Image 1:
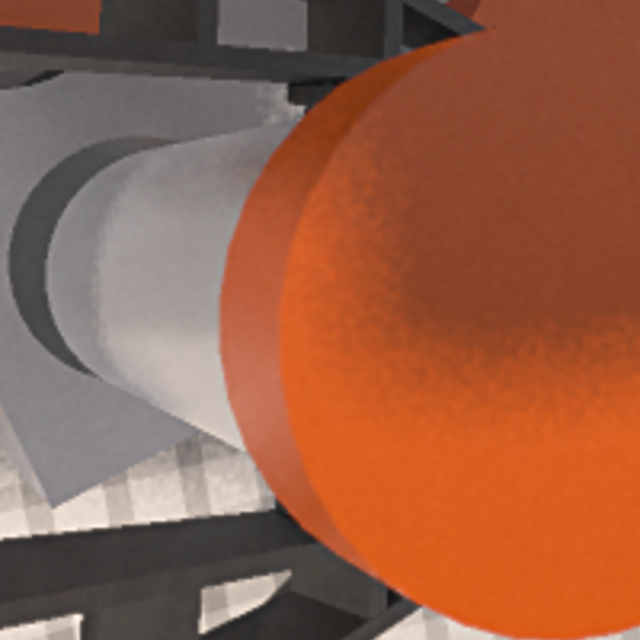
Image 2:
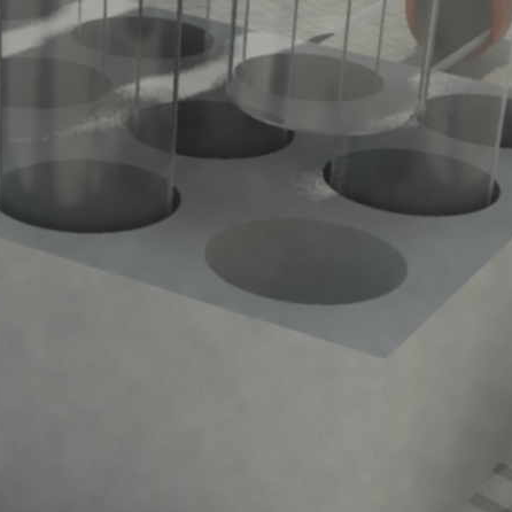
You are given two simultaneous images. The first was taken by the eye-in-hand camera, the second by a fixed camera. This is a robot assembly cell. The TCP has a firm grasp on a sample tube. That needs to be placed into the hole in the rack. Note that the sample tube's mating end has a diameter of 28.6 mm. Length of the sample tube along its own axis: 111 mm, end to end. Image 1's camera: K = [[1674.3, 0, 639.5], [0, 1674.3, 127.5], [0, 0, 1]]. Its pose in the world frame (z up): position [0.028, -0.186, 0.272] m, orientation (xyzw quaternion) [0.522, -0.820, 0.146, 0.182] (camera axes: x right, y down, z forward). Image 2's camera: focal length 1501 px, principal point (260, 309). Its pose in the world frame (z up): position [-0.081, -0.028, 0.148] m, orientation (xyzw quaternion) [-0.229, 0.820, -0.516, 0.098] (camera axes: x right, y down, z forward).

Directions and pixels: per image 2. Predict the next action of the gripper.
It's lined up and straight, so guide it straight in.
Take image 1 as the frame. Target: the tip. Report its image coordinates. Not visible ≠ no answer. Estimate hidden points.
(176, 271)
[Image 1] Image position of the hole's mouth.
(138, 258)
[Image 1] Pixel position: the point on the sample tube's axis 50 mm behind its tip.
(292, 286)
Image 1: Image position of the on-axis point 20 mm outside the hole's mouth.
(170, 262)
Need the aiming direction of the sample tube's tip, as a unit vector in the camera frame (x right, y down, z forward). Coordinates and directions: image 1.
[-0.45, 0.05, 0.89]
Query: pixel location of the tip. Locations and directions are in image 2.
(323, 104)
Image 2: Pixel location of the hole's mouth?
(306, 259)
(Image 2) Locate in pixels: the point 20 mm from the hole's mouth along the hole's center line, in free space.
(318, 136)
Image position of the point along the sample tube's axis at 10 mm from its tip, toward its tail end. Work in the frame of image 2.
(329, 37)
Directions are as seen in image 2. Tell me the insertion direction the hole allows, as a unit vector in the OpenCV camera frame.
[-0.07, 0.89, 0.45]
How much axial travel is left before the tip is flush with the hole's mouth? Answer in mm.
25 mm
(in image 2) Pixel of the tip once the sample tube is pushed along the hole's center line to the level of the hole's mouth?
(307, 261)
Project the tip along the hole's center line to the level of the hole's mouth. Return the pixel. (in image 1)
(135, 266)
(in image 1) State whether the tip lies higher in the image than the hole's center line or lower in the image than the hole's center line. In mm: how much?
Lower, 1 mm
